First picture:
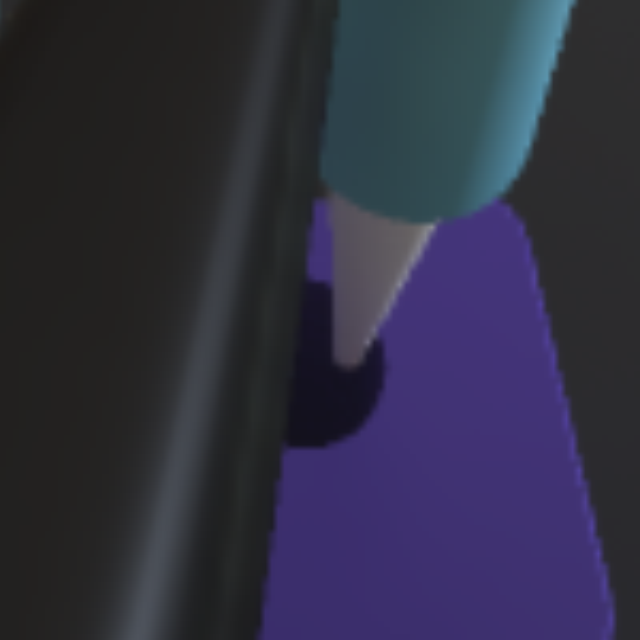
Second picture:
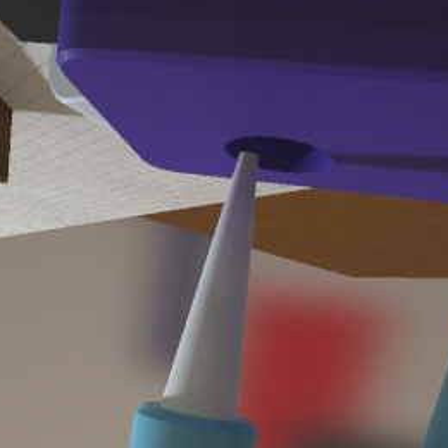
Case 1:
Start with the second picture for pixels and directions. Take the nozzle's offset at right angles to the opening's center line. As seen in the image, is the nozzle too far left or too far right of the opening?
Too far left
